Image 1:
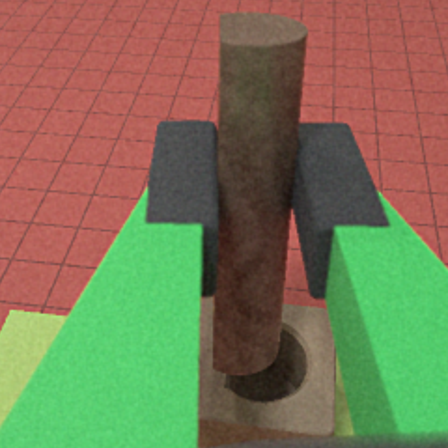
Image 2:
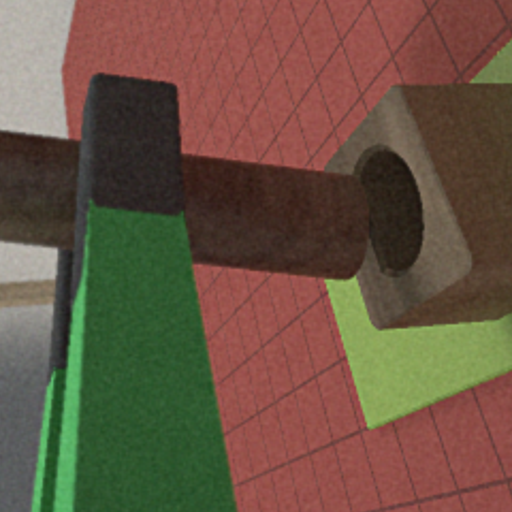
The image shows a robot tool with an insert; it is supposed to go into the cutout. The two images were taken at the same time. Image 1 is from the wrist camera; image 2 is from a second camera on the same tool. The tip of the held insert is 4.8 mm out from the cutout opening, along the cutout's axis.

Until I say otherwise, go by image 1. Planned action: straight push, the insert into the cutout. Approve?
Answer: Not yet. Tilt the insert's rear end 10 degrees toward the camera, pivoting on its tip. Turn it 9 degrees clockwise, as seen from its rear end. Shift the insert 5.3 mm right. Then push it straight in.
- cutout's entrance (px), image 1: (261, 357)
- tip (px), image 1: (236, 343)
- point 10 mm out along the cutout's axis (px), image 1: (263, 328)
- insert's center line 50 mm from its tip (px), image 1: (247, 127)
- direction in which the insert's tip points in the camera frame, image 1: [-0.01, 0.87, 0.49]
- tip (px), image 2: (344, 226)
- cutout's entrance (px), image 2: (383, 209)
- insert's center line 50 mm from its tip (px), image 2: (52, 191)
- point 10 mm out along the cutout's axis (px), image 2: (328, 212)
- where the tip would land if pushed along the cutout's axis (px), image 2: (370, 225)
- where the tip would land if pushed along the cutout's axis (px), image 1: (236, 356)
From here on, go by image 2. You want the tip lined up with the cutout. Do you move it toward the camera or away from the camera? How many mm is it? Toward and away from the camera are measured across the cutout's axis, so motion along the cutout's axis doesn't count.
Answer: toward, 4.7 mm
